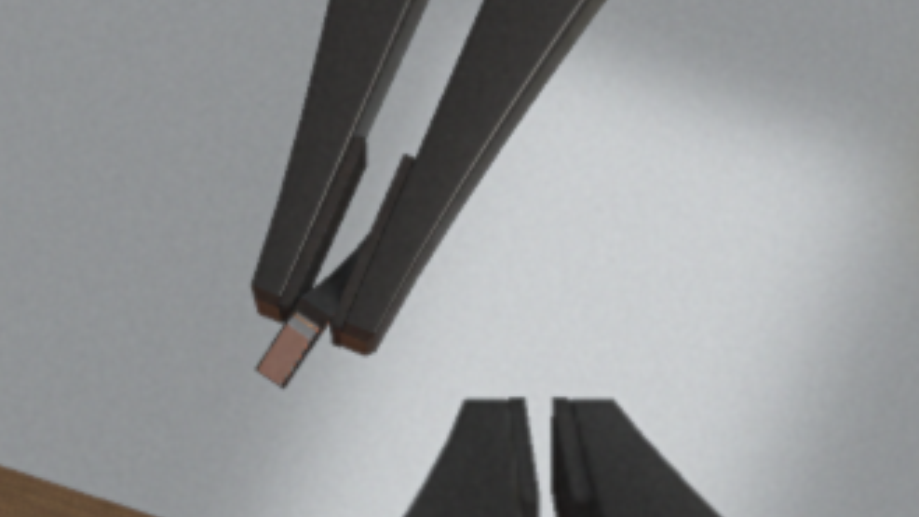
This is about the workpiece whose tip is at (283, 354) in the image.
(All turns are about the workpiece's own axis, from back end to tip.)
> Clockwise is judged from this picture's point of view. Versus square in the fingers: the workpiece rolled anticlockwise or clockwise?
Clockwise
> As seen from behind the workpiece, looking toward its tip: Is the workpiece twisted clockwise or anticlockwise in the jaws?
Anticlockwise
